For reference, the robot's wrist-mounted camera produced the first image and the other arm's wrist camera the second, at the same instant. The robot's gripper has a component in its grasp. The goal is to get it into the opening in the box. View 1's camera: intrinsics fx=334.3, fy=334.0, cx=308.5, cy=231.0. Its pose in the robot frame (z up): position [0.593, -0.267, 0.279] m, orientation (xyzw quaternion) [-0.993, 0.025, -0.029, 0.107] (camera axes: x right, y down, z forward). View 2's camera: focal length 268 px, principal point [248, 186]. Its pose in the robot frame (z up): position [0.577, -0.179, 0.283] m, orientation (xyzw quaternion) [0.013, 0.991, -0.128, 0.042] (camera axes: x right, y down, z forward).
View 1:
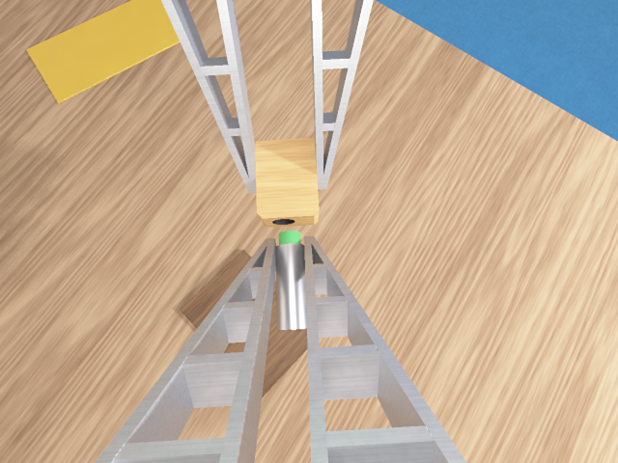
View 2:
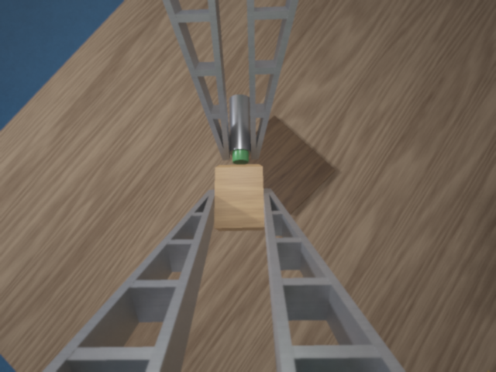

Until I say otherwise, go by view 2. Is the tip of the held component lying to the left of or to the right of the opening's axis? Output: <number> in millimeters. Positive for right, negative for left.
-2.2
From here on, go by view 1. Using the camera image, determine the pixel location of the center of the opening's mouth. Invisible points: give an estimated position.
[283, 222]
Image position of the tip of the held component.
[289, 233]
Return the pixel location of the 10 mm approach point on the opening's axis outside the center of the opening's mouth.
[284, 243]
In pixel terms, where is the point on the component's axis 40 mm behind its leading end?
[293, 322]
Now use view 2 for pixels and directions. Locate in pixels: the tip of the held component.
[240, 162]
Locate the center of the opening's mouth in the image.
[244, 168]
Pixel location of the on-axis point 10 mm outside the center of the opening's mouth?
[244, 153]
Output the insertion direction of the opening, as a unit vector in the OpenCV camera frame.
[0.02, 0.97, -0.24]
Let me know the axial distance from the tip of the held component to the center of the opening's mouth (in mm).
4.9 mm
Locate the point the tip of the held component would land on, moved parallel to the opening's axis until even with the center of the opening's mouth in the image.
[240, 169]
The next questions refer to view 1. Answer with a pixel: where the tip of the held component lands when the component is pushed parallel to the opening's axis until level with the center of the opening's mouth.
[289, 222]
